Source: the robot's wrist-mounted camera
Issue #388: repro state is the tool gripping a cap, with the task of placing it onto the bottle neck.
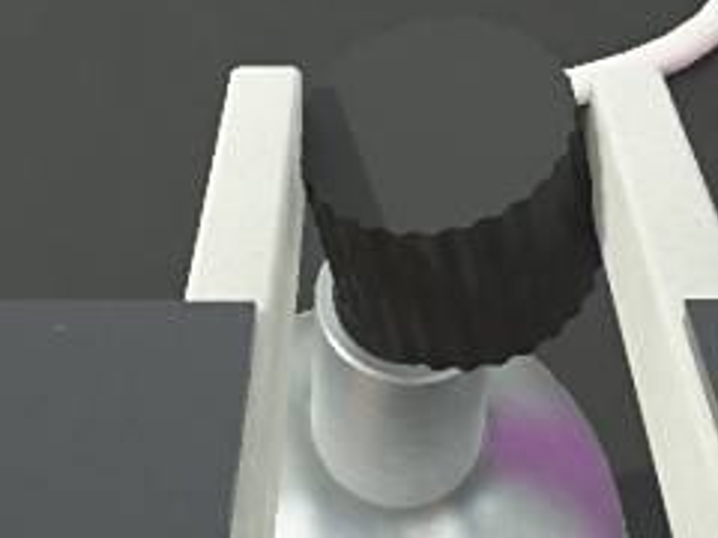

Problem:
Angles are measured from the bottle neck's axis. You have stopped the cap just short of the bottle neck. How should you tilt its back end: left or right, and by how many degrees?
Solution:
Right, 14°
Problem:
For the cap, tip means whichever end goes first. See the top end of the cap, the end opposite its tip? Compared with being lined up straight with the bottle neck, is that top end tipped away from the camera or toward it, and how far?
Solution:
Away from the camera, 2 degrees.
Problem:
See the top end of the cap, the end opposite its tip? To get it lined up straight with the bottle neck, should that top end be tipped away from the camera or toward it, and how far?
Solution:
Toward the camera, 2 degrees.
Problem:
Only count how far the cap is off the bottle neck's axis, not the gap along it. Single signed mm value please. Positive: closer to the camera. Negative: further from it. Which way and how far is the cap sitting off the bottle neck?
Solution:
3.6
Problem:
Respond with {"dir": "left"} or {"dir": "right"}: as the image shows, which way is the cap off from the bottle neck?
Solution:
{"dir": "right"}
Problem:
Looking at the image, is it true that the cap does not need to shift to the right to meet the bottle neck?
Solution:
Yes
